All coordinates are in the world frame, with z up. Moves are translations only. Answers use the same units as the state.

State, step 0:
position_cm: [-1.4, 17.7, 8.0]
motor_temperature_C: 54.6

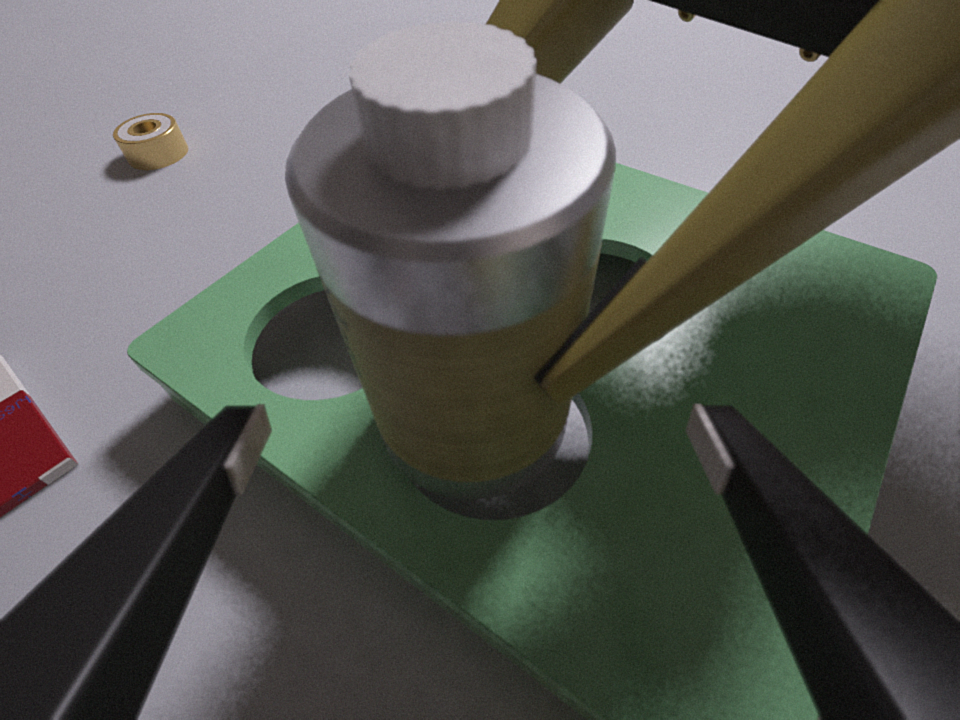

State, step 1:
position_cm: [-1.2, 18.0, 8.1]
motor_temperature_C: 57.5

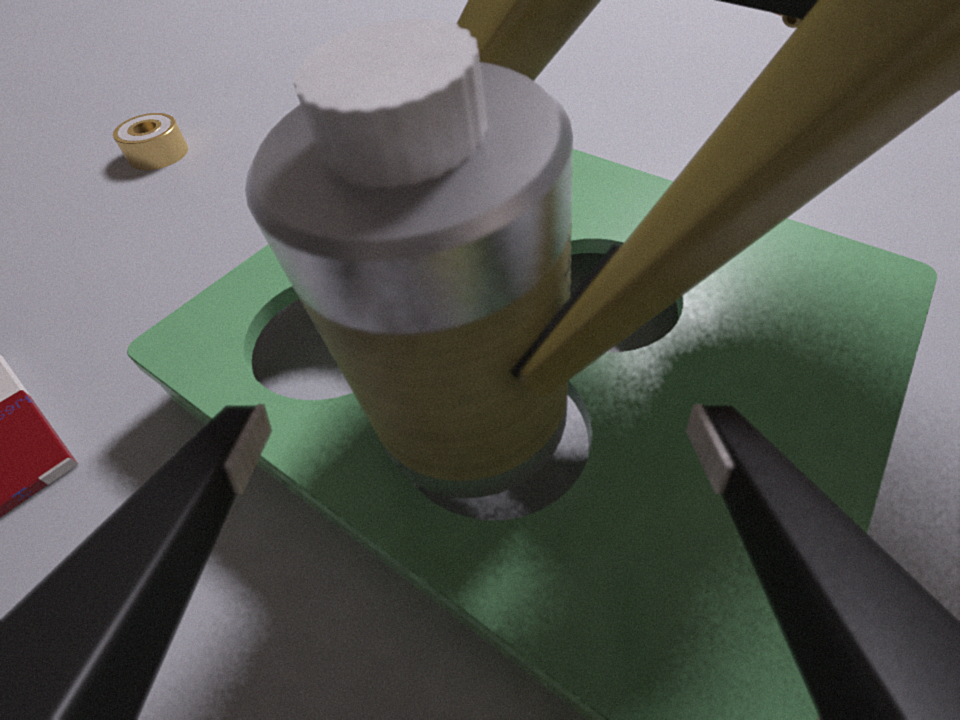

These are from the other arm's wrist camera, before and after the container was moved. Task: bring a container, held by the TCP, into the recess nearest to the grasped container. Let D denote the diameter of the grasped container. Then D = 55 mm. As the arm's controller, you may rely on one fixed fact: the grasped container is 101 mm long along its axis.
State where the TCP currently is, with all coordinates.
[-1.2, 18.0, 8.1]
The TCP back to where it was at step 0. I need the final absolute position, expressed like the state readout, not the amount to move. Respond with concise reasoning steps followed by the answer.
Now at [-1.2, 18.0, 8.1]
Move by [-0.2, -0.3, -0.1]
x: -1.2 - 0.2 = -1.4
y: 18.0 - 0.3 = 17.7
z: 8.1 - 0.1 = 8.0
=> [-1.4, 17.7, 8.0]
